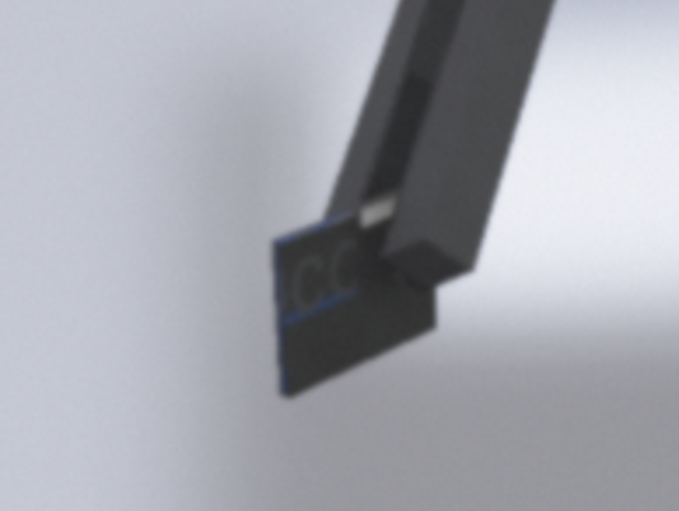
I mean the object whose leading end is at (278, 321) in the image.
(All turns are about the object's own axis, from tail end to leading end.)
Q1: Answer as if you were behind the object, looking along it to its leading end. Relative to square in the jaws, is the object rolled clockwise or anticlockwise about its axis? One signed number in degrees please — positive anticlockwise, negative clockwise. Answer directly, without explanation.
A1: 32
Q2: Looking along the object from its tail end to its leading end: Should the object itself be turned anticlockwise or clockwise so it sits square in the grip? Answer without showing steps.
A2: Clockwise
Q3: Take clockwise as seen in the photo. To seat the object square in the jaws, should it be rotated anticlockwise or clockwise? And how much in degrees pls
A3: Anticlockwise, 32 degrees
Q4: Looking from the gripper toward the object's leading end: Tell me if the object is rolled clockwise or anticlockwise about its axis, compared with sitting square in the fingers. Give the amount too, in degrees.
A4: Anticlockwise, 32 degrees
